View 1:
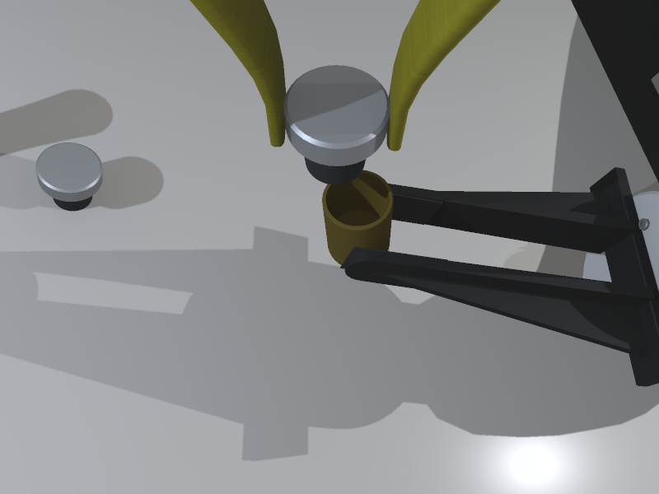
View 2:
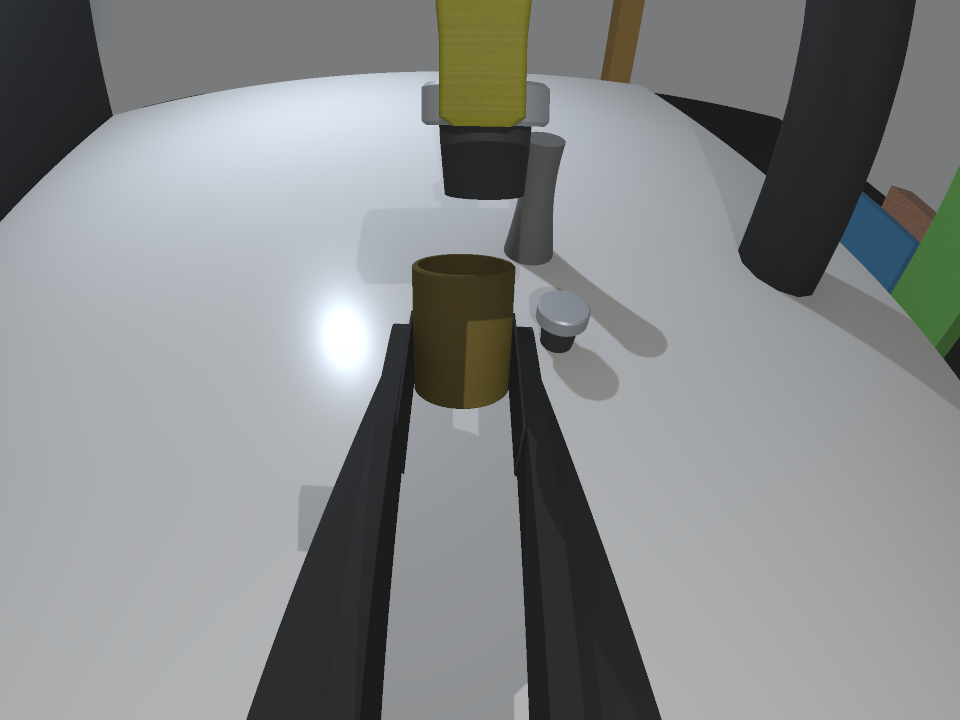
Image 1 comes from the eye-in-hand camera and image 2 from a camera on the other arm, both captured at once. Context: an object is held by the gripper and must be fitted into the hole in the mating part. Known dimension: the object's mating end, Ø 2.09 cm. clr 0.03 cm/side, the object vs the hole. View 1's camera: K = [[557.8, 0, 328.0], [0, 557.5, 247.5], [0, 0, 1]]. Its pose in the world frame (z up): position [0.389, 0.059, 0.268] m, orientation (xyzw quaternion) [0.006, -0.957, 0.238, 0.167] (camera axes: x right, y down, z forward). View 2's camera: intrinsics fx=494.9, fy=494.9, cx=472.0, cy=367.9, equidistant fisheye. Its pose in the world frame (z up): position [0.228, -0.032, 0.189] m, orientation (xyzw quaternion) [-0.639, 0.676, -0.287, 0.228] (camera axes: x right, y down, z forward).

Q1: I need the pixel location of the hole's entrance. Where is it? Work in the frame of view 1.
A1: [357, 198]
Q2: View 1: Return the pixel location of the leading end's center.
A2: [335, 159]
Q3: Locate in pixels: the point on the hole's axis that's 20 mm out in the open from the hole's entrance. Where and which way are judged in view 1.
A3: [356, 163]
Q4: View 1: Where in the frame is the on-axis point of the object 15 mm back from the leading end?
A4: [336, 129]
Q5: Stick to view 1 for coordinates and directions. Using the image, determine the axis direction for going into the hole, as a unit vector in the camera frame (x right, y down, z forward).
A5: [0.06, 0.45, 0.89]
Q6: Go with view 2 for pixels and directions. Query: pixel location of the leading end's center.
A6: [484, 193]
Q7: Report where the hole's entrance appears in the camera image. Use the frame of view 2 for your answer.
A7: [463, 263]
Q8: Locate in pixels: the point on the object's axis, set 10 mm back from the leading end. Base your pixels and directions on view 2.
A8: [485, 152]
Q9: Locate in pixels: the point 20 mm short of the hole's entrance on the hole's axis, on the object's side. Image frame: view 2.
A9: [465, 178]
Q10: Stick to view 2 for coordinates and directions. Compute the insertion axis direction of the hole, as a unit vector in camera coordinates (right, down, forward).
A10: [-0.02, 0.91, 0.42]
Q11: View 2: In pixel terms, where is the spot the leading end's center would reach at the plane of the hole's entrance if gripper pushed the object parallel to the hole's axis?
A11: [482, 258]
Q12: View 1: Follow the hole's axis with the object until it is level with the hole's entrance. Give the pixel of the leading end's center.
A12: [337, 187]
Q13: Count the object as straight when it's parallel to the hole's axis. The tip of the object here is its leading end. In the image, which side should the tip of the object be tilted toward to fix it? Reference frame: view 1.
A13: Right
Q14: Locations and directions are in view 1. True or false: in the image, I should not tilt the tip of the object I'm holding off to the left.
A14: True
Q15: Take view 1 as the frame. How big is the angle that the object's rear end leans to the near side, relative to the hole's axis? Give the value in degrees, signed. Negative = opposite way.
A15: 1
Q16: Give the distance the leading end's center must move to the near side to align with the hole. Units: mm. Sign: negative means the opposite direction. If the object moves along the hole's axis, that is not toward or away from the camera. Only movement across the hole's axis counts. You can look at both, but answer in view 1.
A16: 4.9
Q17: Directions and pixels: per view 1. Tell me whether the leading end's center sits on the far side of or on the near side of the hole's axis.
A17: Far side
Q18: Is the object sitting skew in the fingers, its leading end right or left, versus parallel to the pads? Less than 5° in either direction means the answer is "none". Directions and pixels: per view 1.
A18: none
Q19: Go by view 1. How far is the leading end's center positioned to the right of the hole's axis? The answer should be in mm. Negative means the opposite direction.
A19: -6.6
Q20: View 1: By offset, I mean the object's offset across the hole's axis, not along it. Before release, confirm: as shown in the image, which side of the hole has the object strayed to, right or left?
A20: Left
